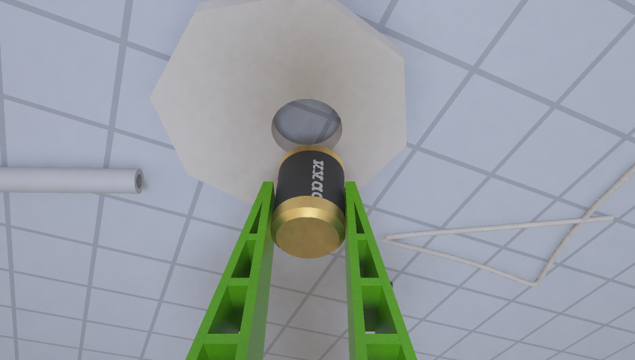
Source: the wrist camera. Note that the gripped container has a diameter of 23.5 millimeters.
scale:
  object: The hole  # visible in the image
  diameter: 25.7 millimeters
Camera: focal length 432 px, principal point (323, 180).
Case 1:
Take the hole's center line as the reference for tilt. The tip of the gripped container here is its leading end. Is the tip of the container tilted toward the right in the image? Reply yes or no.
yes
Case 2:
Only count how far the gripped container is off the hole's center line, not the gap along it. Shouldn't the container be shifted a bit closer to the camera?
Yes
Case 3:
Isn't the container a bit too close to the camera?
No
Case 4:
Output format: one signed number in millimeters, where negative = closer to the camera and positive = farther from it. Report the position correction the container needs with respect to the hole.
-11.7
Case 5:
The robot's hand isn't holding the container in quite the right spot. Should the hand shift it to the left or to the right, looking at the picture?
It should shift it to the left.
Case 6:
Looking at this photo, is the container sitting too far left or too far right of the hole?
It's sitting too far right.
